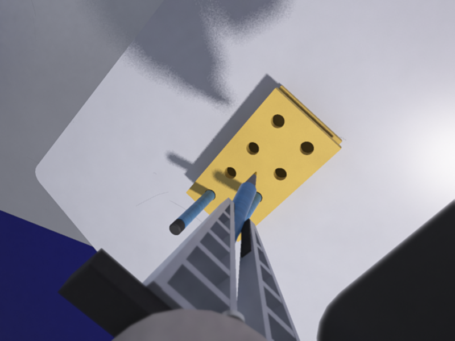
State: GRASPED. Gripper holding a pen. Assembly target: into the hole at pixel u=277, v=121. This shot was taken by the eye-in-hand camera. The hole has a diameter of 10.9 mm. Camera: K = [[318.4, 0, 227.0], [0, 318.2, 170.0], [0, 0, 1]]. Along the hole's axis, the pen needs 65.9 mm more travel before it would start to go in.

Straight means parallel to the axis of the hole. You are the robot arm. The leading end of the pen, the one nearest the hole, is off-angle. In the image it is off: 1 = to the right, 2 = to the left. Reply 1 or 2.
2
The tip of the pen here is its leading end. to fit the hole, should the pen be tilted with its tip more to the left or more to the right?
right
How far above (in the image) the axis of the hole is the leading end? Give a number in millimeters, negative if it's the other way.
-19.6
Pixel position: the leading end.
[256, 172]
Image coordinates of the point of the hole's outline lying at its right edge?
[284, 121]
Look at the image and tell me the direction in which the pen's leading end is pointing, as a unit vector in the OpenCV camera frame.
[0.27, -0.42, 0.87]
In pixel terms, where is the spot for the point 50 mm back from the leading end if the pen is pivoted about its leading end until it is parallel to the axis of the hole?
[228, 206]
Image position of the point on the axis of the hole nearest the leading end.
[255, 141]
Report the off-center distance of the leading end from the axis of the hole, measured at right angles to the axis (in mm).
19.6 mm
